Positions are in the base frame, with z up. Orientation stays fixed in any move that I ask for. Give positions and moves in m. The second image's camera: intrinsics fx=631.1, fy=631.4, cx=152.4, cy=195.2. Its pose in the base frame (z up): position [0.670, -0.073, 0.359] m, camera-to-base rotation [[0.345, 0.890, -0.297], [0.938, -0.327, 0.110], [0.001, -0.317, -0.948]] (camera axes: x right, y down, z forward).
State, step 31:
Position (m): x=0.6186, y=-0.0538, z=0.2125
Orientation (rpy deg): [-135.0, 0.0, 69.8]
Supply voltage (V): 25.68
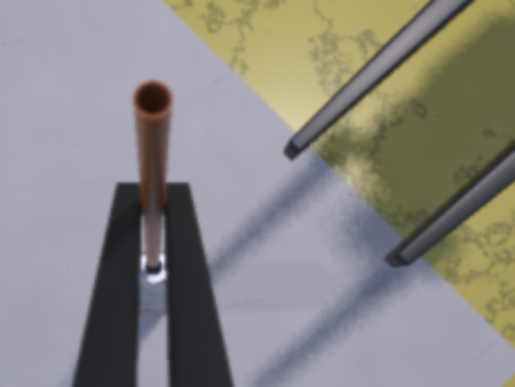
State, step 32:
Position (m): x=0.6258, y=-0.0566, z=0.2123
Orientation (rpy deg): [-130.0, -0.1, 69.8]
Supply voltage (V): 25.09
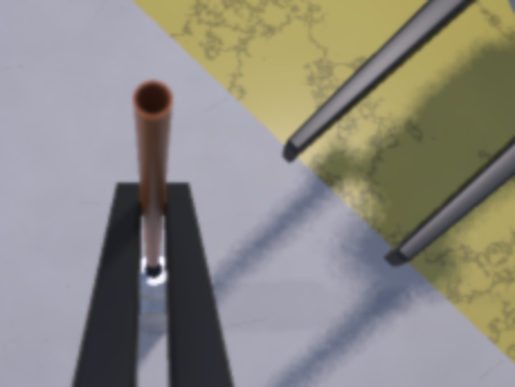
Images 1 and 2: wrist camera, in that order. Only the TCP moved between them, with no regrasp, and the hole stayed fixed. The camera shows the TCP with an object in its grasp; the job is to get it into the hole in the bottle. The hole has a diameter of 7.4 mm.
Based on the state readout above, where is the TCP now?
x=0.6258, y=-0.0566, z=0.2123
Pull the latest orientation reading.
[-130.0, -0.1, 69.8]
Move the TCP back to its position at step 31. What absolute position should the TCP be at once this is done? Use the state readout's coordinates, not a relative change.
x=0.6186, y=-0.0538, z=0.2125
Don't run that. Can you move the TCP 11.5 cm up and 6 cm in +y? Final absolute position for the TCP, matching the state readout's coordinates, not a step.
x=0.6258, y=0.0034, z=0.3273
